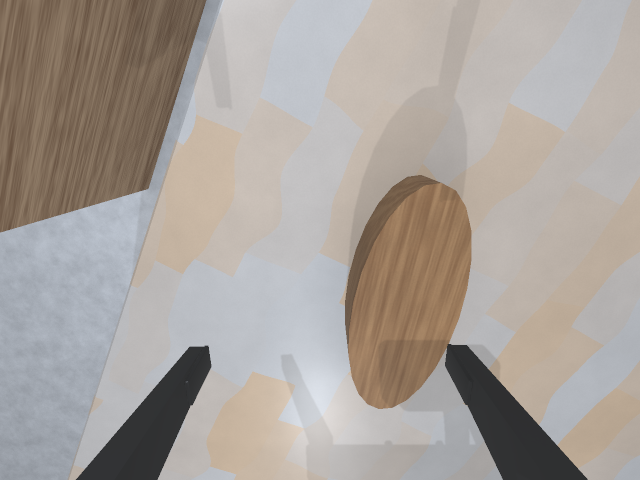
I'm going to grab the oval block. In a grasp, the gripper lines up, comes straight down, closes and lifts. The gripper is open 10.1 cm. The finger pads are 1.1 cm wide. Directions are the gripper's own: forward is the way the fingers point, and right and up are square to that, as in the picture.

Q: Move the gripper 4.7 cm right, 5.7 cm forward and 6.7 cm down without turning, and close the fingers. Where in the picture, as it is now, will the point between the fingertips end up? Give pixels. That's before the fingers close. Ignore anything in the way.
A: (398, 383)

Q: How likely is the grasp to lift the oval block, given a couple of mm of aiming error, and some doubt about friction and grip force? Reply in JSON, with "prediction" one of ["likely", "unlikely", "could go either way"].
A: {"prediction": "could go either way"}

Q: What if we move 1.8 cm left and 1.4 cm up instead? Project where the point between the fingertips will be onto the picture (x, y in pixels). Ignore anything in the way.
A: (283, 326)

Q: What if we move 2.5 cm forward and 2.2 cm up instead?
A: (327, 282)

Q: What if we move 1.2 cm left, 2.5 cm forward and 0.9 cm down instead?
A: (303, 337)

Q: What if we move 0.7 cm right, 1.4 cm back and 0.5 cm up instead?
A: (345, 369)

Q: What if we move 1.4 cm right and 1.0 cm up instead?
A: (360, 335)

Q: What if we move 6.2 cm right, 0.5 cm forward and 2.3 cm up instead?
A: (474, 299)

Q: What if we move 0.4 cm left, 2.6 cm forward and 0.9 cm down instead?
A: (319, 336)
